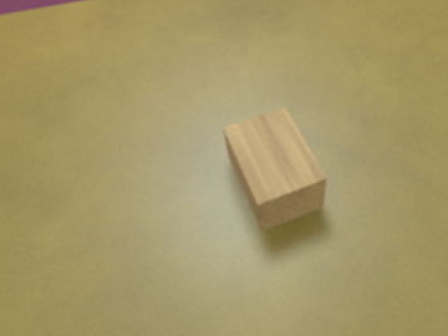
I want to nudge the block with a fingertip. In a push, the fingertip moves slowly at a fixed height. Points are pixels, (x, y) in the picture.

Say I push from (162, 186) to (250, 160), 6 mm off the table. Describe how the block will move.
It slides, and turns clockwise by about 15° (seen from above).
